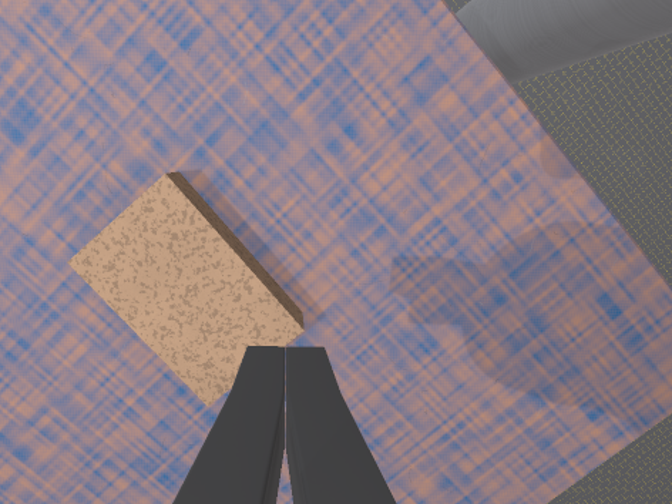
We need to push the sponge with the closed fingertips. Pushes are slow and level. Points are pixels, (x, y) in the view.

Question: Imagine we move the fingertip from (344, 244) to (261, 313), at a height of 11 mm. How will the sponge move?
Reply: It slides, and turns clockwise by about 20° (seen from above).
